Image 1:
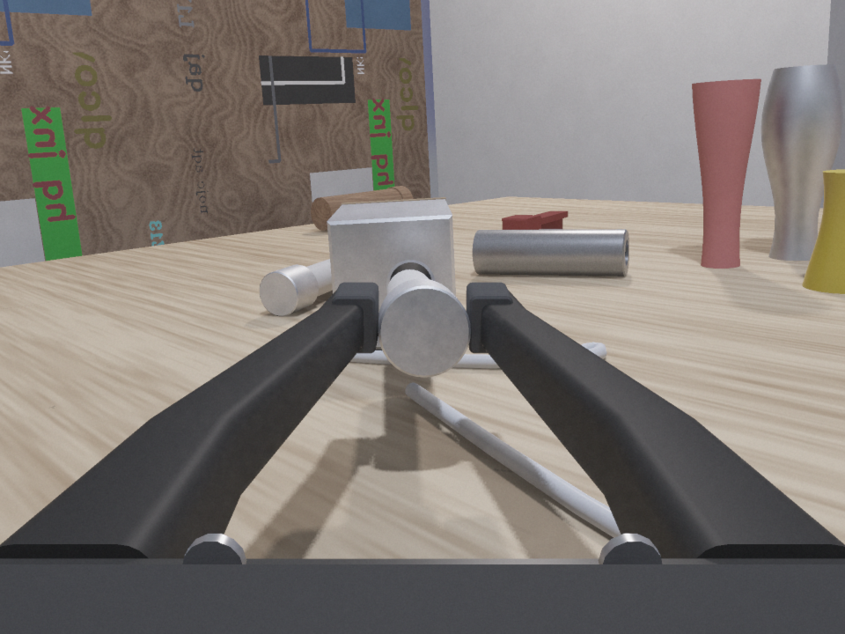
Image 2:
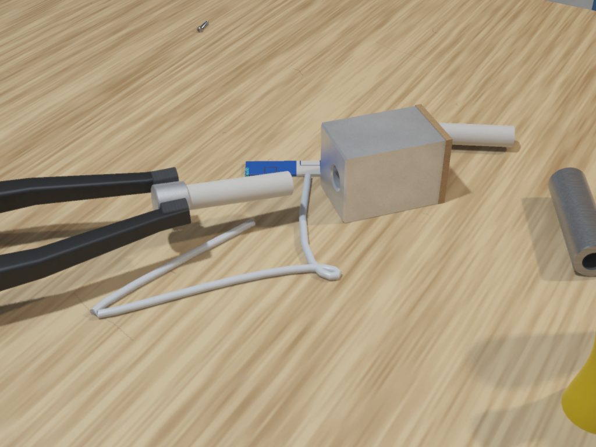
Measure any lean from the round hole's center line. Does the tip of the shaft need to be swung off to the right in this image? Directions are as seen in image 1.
Yes.
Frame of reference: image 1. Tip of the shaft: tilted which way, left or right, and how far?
2° to the left
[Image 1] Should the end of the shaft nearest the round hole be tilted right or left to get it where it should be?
right
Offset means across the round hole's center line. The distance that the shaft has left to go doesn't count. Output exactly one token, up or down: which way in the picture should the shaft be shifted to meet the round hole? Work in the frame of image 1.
down
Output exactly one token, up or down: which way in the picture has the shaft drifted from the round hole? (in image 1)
up
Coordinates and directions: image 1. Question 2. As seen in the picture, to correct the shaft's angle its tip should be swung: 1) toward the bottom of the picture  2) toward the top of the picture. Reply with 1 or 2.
2
